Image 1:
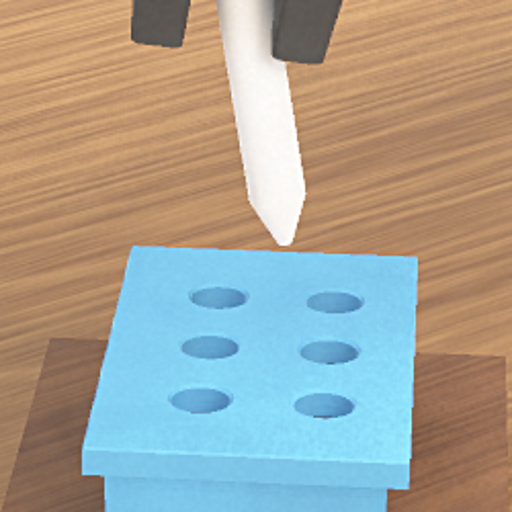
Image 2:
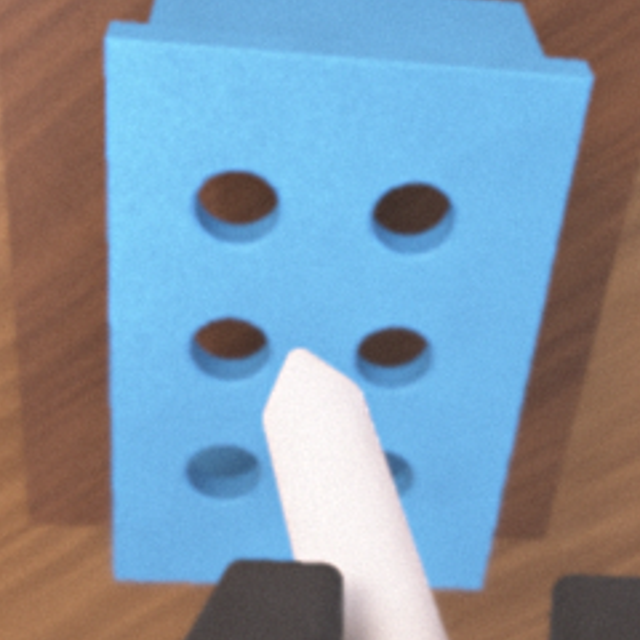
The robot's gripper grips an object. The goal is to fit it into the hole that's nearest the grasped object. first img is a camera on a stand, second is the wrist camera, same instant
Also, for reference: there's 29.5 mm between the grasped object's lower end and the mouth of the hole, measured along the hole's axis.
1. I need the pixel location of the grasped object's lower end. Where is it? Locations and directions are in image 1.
[285, 242]
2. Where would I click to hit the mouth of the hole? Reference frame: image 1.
[324, 403]
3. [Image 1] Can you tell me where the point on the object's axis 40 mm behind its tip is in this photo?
[247, 11]
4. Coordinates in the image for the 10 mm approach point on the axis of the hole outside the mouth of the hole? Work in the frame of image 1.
[325, 349]
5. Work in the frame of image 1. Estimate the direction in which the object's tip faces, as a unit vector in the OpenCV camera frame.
[0.17, 0.88, 0.45]
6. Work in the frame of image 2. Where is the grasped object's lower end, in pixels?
[299, 359]
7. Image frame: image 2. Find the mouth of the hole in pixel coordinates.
[237, 210]
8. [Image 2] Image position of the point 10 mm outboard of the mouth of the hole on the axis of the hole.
[233, 257]
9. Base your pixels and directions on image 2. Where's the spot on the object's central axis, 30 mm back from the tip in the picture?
[367, 597]
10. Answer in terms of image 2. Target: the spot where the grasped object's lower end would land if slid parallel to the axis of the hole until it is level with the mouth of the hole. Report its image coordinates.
[299, 204]
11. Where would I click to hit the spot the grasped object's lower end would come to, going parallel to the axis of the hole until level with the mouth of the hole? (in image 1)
[281, 405]
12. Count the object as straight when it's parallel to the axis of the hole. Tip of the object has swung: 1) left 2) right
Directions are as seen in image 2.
1
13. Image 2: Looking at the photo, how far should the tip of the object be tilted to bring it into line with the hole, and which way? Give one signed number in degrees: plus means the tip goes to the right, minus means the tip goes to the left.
9.7°
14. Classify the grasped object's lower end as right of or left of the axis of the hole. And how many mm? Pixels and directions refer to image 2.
Right, 7 mm
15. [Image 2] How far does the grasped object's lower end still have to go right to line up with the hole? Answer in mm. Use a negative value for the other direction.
-7
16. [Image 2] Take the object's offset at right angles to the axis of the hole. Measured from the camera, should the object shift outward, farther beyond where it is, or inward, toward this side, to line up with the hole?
Outward
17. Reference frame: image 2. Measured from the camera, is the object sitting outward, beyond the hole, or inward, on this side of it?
Inward
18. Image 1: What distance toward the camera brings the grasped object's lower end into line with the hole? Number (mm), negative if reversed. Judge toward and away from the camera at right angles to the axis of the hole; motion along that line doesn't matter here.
-1
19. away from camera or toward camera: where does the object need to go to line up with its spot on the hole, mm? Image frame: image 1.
away from camera, 1 mm
